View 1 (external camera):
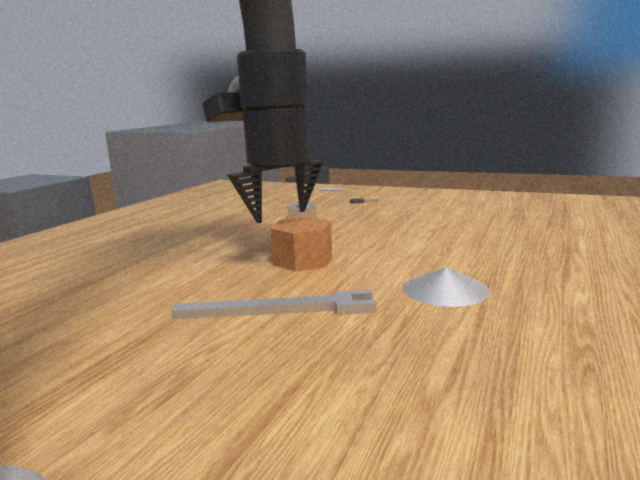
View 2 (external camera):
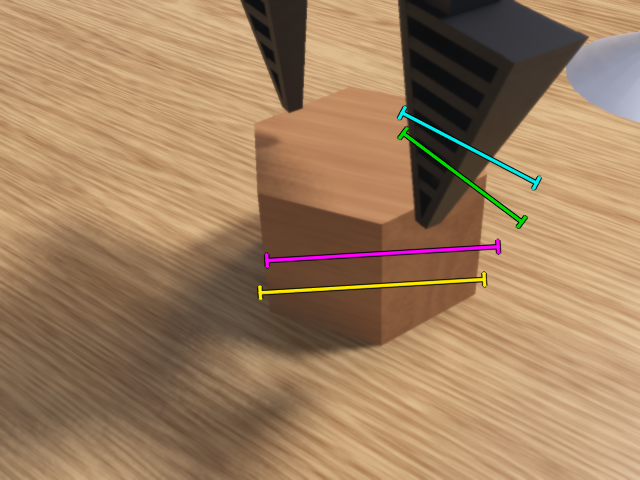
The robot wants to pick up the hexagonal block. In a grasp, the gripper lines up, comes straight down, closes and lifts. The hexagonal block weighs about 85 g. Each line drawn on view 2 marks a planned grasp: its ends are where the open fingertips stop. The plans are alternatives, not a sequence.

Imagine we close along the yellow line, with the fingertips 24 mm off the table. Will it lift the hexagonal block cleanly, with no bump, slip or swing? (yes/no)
no

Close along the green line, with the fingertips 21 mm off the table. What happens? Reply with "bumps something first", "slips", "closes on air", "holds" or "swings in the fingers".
slips
